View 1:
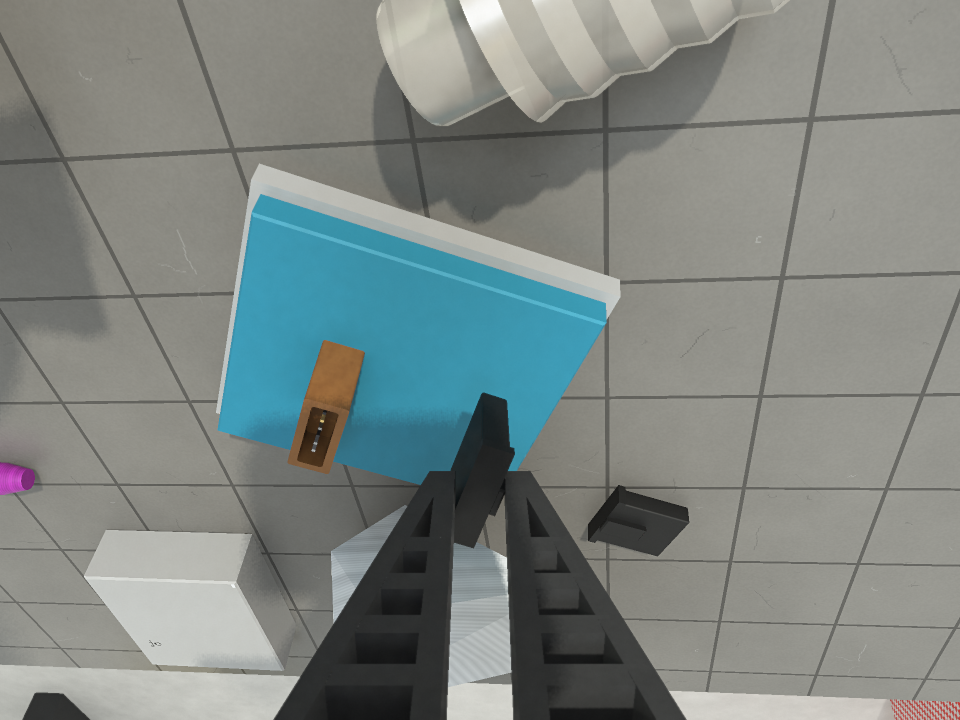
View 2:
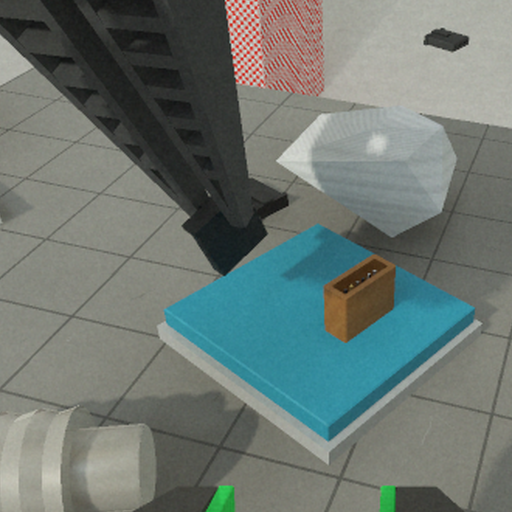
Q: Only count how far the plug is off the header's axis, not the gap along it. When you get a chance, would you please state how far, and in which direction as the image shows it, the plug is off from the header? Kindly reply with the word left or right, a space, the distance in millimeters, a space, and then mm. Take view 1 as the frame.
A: right 30 mm
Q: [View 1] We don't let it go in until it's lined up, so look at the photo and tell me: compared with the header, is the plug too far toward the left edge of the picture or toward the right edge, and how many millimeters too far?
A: Toward the right edge, 30 mm
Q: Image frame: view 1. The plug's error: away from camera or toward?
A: Toward the camera.
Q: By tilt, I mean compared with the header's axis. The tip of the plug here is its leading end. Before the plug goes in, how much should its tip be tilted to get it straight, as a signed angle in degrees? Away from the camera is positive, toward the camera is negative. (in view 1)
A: -21°
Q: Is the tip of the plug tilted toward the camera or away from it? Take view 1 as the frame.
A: away
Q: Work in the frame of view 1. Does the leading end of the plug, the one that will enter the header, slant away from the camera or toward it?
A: away
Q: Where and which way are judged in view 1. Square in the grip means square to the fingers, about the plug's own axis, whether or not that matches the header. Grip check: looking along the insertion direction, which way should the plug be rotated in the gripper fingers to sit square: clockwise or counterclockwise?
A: Counterclockwise
